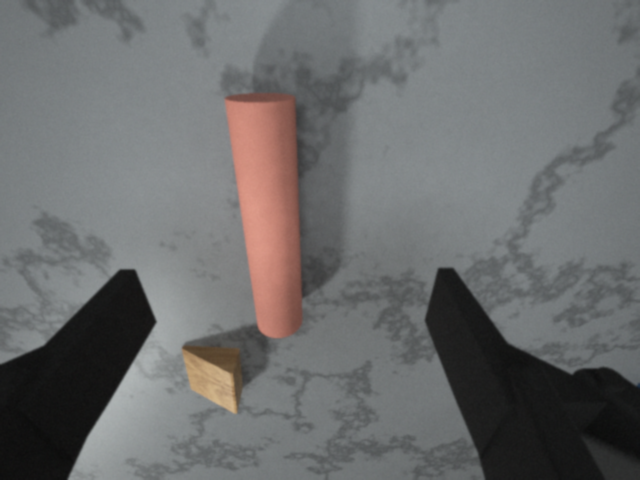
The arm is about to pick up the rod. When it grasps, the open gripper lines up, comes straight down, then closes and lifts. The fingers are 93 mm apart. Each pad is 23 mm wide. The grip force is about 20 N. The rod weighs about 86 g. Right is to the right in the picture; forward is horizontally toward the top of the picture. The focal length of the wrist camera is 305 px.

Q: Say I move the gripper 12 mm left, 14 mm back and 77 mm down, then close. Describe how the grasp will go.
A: It's held firmly, and lifts cleanly.
